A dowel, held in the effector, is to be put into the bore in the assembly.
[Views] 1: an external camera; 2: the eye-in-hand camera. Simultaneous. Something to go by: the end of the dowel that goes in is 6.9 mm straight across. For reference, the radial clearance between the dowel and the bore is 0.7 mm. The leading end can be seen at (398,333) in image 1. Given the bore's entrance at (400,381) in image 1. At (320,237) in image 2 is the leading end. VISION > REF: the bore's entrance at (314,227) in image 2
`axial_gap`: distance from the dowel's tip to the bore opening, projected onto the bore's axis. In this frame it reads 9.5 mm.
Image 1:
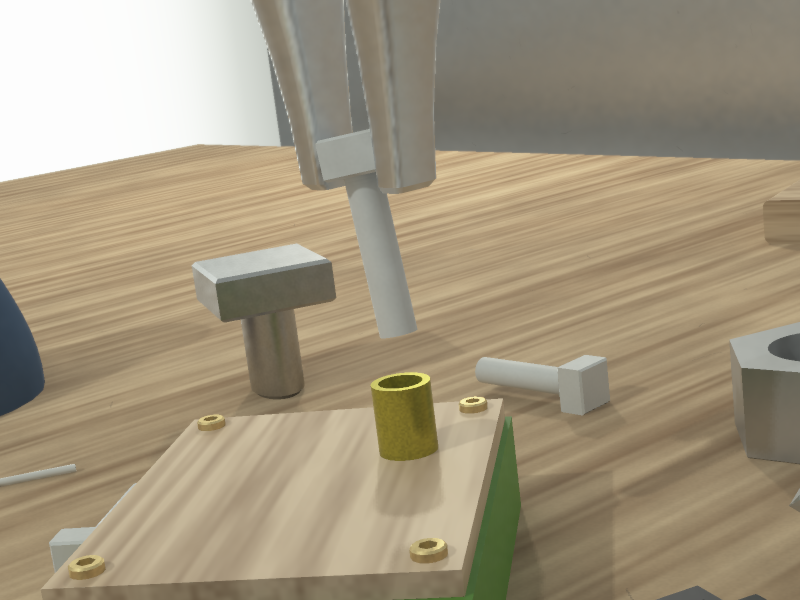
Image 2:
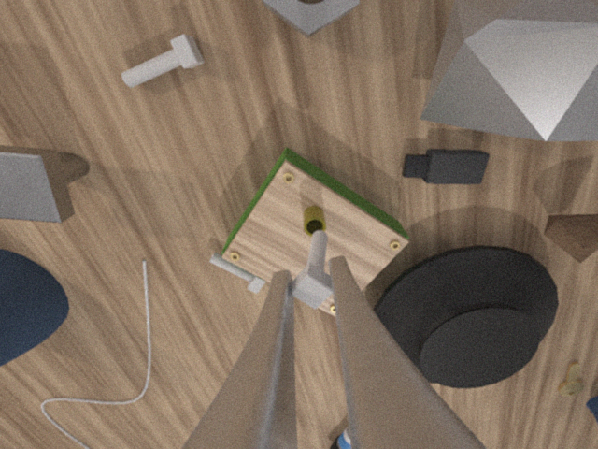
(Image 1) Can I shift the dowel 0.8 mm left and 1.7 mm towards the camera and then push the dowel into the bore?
Not yet. That move goes the wrong way. Swing the dowel's tail end 6 degrees right and 6 degrees towards the camera, pivoting on its leading end. Shift the dowel 0.8 mm left and 1.7 mm away from the camera. Then guide it straight in.
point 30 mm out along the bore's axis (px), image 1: (380,220)
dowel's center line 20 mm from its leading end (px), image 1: (374,224)
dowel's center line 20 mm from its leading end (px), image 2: (315,264)
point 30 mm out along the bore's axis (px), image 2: (318,263)
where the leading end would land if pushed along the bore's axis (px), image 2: (318,227)
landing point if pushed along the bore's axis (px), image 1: (405,383)
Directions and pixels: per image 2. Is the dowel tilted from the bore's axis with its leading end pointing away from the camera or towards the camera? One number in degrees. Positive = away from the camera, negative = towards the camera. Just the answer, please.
-2
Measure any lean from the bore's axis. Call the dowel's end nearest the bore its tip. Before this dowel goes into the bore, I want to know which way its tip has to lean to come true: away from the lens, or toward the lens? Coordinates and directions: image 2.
Away from the lens
